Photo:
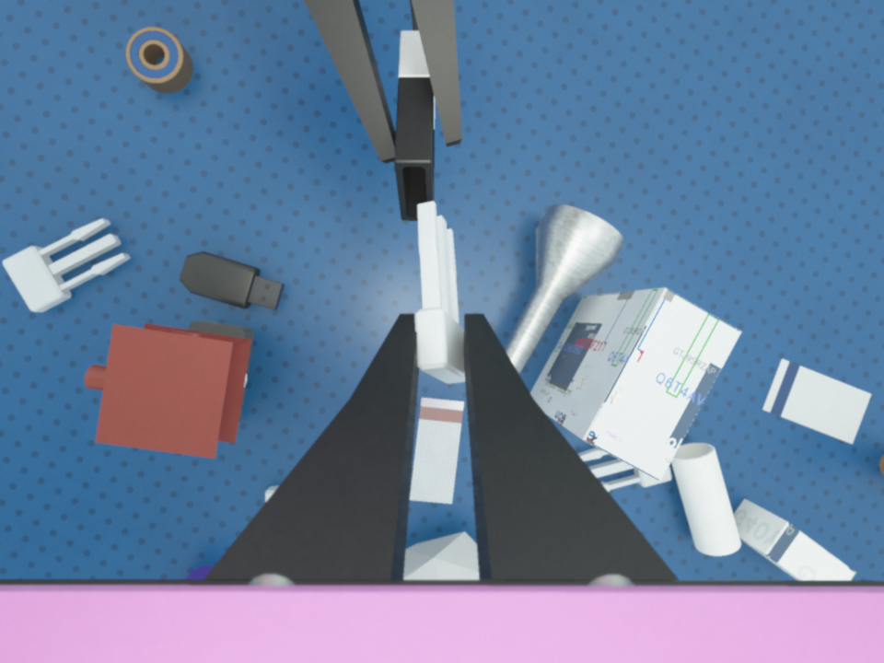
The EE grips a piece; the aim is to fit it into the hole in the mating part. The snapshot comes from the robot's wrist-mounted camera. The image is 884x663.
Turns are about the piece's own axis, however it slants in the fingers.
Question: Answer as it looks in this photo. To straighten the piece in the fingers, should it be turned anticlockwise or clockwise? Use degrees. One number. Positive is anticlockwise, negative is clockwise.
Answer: -17

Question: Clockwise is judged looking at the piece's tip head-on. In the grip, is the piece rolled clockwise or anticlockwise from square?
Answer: clockwise
